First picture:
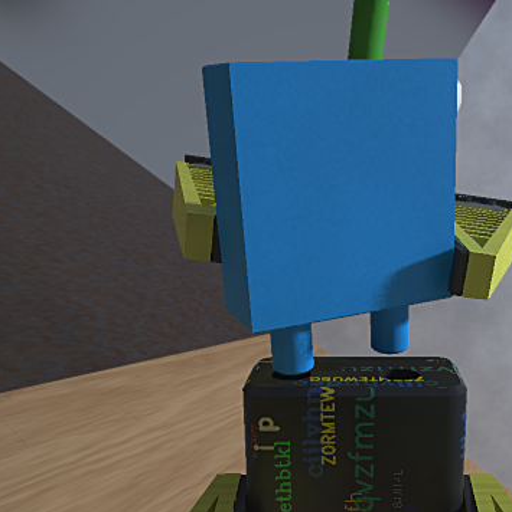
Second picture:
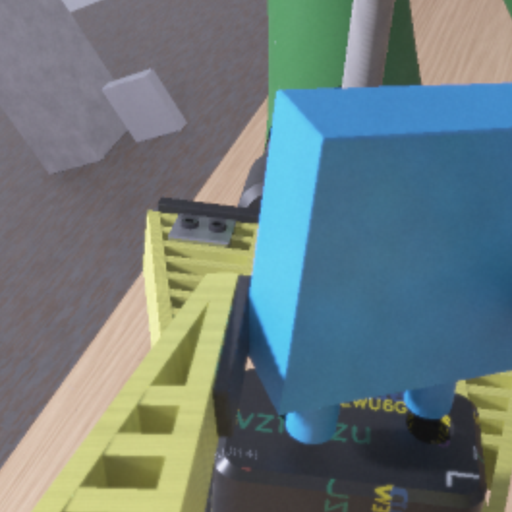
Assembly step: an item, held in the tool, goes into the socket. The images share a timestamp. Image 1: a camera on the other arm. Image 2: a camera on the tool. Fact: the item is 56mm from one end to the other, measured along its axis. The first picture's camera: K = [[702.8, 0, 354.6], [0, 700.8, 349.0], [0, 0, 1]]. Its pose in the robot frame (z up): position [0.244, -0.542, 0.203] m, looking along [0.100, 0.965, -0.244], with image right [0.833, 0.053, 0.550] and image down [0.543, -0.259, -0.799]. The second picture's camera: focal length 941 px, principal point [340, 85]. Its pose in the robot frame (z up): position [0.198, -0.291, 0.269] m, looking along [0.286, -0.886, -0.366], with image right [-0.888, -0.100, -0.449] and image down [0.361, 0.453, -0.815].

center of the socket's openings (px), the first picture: [344, 374]
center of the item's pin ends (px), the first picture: [343, 358]
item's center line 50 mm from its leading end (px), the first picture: [332, 97]
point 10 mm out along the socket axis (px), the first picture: [344, 326]
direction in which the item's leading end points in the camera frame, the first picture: [0.03, 0.93, 0.36]
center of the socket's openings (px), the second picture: [366, 416]
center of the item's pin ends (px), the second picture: [370, 416]
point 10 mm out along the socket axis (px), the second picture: [374, 373]
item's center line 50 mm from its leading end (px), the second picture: [425, 144]
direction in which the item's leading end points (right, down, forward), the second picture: [-0.15, 0.92, 0.37]
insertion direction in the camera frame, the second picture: [-0.11, 0.88, 0.46]
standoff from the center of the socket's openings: 2.8 mm
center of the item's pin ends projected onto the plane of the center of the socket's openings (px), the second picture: [368, 428]
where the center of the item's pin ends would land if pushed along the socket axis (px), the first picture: [343, 371]
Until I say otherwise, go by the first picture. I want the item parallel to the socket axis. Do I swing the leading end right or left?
left
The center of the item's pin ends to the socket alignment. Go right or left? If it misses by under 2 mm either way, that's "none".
none
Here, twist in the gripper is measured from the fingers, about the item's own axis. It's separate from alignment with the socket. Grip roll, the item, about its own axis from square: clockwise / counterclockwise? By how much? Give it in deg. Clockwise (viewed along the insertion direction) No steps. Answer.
counterclockwise, 27 degrees
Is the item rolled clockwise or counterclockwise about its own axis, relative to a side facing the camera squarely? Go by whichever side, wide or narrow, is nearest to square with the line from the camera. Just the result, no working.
counterclockwise
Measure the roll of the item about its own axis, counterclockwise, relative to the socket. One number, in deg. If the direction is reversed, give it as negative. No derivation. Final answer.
26
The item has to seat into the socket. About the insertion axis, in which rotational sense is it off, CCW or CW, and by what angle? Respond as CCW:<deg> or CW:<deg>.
CCW:26
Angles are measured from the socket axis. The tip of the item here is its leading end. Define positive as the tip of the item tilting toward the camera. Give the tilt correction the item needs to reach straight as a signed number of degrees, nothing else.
6
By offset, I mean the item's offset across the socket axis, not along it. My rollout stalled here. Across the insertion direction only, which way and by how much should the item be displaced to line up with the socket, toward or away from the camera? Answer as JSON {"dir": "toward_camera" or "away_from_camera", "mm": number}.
{"dir": "toward_camera", "mm": 2.4}
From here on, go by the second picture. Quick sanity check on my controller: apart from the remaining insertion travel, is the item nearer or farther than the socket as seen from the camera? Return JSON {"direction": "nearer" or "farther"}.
{"direction": "nearer"}
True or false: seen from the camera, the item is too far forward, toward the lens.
True
